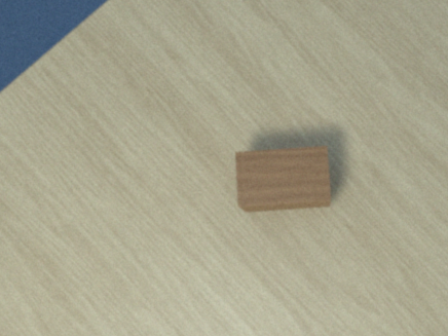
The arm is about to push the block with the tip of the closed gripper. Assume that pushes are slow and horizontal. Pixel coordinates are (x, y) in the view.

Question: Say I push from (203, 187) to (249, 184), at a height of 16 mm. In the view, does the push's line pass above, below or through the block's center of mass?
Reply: Through it

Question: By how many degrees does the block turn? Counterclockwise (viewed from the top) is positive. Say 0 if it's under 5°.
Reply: 0
